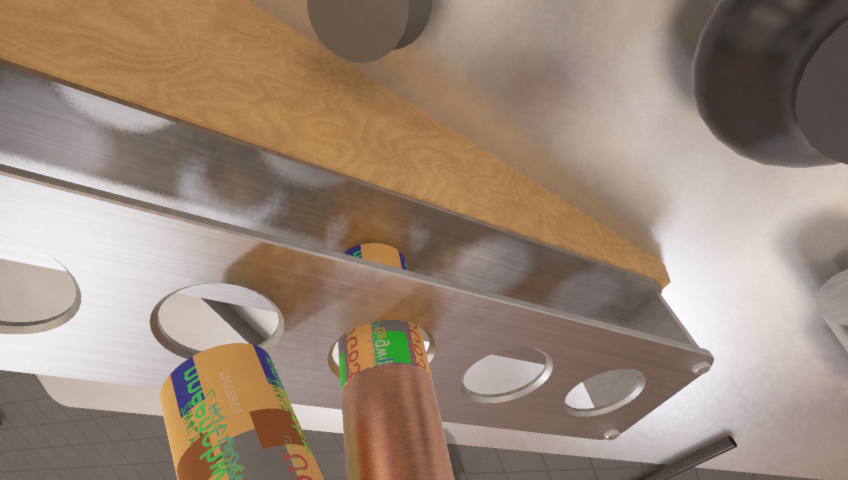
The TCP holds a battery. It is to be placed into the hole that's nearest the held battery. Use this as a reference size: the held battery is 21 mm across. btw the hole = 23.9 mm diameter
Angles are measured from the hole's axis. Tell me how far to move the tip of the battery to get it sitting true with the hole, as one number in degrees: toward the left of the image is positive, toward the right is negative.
-20°
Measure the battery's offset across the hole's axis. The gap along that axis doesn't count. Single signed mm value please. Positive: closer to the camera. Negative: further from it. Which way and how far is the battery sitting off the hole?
-2.9
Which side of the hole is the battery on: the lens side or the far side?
the far side
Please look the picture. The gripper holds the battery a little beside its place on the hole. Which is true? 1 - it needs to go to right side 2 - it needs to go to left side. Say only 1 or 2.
2
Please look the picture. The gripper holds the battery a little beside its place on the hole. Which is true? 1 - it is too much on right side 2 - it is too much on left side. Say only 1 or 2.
1
